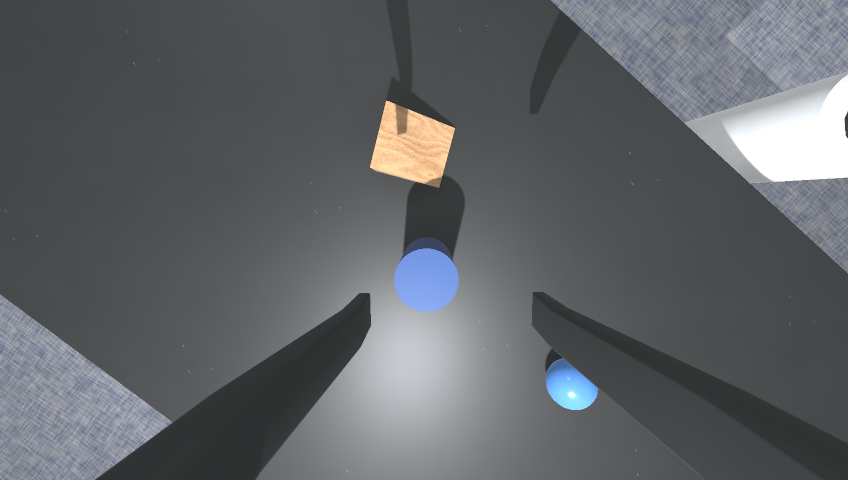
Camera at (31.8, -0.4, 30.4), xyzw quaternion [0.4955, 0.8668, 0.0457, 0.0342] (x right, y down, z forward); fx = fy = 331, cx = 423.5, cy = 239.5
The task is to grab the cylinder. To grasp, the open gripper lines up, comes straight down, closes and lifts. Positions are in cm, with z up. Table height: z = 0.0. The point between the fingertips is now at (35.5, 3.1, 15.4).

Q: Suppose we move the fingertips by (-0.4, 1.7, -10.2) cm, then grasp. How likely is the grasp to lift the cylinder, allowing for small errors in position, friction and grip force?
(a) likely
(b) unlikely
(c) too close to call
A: b

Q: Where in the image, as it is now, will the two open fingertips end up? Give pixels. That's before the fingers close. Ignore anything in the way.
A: (415, 273) and (512, 272)
